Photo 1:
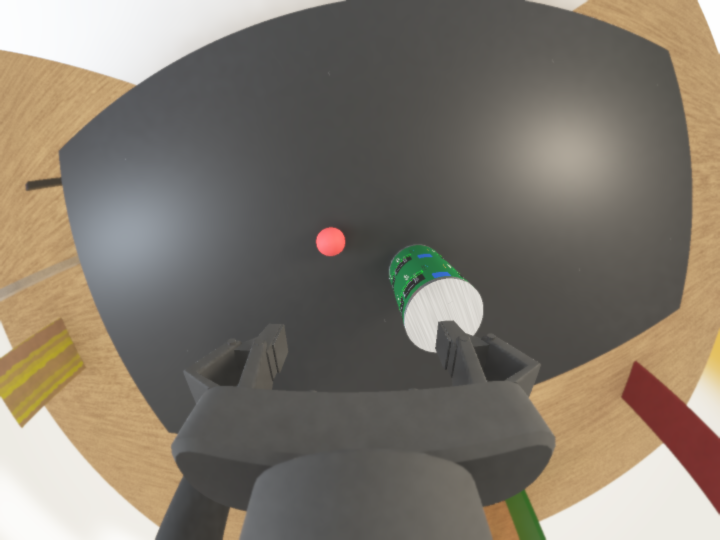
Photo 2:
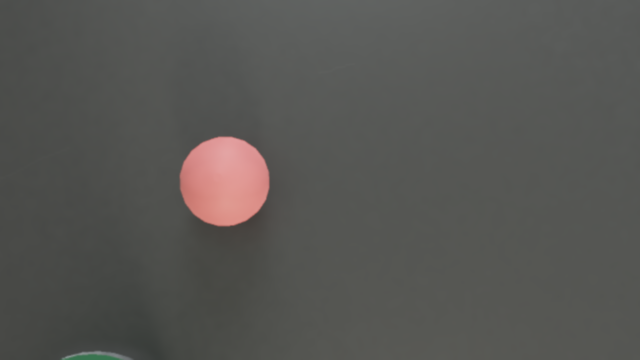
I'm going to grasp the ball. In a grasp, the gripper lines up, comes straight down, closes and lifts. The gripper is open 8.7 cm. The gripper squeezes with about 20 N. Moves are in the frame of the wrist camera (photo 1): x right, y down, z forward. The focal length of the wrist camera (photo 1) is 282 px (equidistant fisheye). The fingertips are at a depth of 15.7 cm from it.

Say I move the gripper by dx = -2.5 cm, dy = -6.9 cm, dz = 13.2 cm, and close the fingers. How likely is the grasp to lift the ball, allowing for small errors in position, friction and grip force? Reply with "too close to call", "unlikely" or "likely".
unlikely

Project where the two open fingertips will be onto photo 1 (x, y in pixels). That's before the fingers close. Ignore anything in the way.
(295, 241) and (378, 239)

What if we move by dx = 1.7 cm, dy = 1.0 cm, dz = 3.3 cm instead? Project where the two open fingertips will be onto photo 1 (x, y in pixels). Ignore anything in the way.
(322, 341) and (446, 337)

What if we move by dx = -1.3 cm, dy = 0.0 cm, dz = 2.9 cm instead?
(278, 327) and (406, 326)

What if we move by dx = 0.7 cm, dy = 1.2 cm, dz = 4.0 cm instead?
(310, 341) and (430, 338)

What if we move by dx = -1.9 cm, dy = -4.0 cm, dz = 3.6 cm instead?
(272, 269) and (396, 267)
